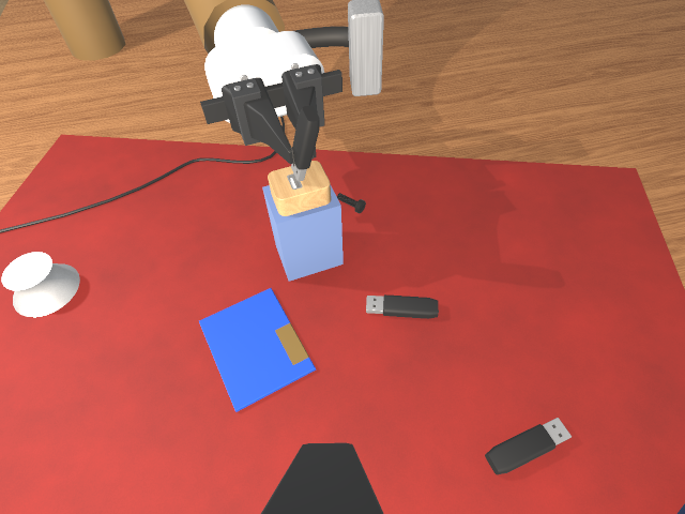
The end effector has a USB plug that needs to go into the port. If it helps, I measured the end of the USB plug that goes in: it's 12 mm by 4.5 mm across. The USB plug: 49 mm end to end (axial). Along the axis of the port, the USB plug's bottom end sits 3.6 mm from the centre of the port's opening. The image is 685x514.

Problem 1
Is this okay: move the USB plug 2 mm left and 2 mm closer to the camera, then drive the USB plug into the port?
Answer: Not yet. Swing the USB plug's upper end 13° left and 9° farther from the camera, pivoting on its tip. Twist it 4° clockwise, as seen from its upper end. Then make that move, and slide it straight in.

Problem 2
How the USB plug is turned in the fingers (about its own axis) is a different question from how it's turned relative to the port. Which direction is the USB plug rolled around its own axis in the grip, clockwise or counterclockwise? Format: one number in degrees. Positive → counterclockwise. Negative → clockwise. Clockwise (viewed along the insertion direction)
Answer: 3
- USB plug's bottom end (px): (297, 173)
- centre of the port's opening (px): (294, 181)
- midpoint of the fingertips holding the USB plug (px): (302, 155)
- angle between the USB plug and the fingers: 101°
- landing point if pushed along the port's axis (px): (298, 178)
